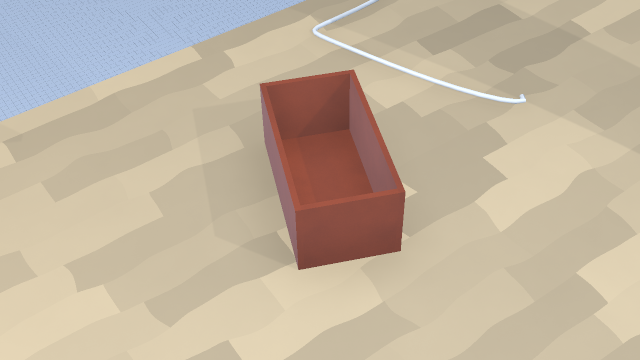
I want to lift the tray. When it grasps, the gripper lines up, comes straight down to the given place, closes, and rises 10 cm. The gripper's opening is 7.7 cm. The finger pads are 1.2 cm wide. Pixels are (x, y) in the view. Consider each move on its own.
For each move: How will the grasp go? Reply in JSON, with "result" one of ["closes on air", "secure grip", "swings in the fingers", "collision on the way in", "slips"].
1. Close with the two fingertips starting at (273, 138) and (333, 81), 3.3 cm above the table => {"result": "collision on the way in"}
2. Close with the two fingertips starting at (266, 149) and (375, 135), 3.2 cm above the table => {"result": "secure grip"}
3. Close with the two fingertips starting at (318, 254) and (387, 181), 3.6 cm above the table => {"result": "collision on the way in"}
